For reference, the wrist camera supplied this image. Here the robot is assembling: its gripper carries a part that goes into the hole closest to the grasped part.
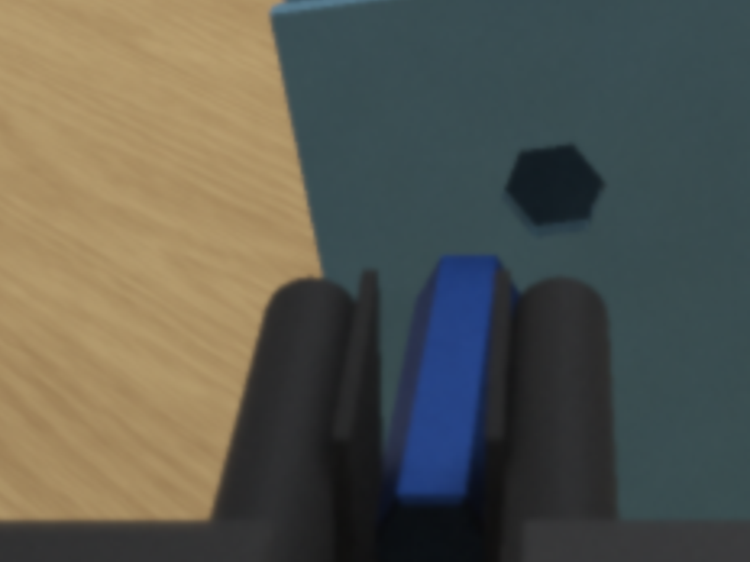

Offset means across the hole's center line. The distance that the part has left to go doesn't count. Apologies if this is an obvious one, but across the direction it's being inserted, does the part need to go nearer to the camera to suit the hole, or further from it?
nearer
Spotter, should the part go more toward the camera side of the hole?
Yes
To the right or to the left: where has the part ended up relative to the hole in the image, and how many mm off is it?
To the left, 4 mm
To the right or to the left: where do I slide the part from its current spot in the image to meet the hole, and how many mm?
To the right, 4 mm
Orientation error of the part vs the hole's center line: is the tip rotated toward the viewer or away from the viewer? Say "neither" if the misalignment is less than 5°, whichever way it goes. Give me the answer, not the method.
neither
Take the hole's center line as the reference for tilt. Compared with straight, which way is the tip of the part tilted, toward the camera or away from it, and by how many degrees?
Away from the camera, 3°
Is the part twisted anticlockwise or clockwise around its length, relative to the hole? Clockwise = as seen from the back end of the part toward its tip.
clockwise
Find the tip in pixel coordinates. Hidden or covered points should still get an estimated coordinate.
(470, 298)
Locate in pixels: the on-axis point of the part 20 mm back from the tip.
(450, 428)
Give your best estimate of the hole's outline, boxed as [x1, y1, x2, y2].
[503, 144, 604, 236]
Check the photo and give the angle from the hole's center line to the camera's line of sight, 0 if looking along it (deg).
20
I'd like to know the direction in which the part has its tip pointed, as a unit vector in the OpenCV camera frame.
[0.03, -0.41, 0.91]
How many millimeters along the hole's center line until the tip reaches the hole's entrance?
13 mm
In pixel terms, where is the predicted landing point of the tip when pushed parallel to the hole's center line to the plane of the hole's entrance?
(482, 218)
